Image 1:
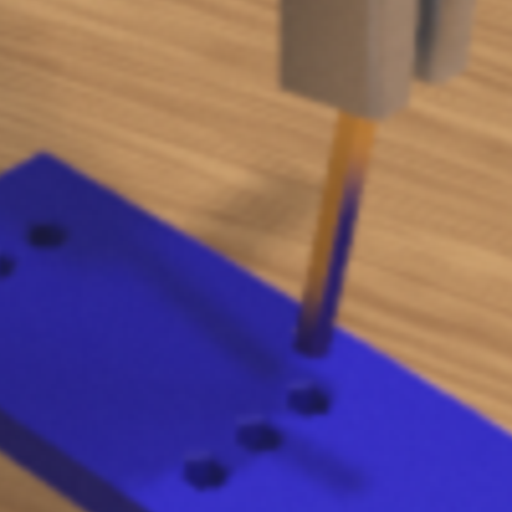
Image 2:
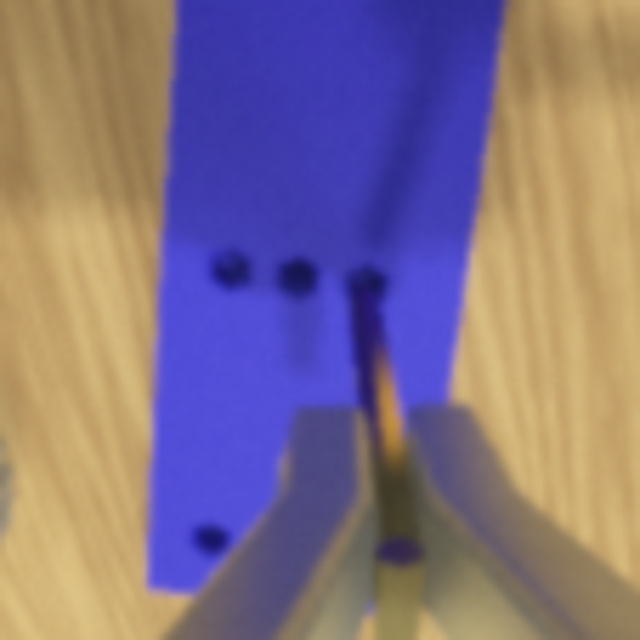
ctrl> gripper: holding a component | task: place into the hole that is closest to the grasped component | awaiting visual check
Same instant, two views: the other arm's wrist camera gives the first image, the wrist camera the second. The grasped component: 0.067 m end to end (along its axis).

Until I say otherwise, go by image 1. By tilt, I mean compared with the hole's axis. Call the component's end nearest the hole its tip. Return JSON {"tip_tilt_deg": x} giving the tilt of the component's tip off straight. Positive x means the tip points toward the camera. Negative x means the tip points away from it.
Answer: {"tip_tilt_deg": 4}
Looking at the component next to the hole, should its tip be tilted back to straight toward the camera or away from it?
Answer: Its tip should be tilted back away from the camera.
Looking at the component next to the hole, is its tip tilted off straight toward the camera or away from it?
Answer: Its tip is tilted off toward the camera.
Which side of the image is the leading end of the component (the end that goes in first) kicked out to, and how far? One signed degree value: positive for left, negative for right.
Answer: 3°
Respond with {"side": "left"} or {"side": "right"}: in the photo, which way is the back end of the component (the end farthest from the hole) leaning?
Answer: {"side": "right"}
